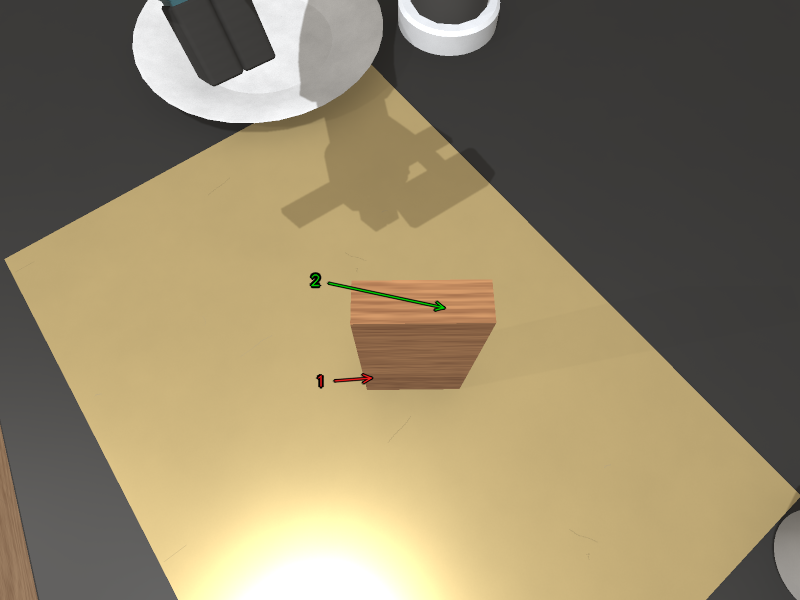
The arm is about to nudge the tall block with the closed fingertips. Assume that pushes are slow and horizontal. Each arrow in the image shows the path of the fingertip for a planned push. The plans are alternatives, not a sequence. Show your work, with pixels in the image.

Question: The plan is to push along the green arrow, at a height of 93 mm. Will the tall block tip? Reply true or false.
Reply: Center of mass: (416, 346)
Path: (328, 283) to (443, 307)
The push is 93 mm up, and the edge of the base is 11 mm past the center of mass.
Tipping takes table friction over about 0.1, and most tables have more.
Answer: true

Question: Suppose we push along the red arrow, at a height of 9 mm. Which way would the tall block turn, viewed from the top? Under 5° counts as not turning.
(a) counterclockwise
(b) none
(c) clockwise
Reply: Center of mass: (416, 346)
Path: (334, 380) to (371, 378)
Looking along the push, its line passes 2 mm right of the center of mass.
That leaves almost no lever to turn it.
Answer: b
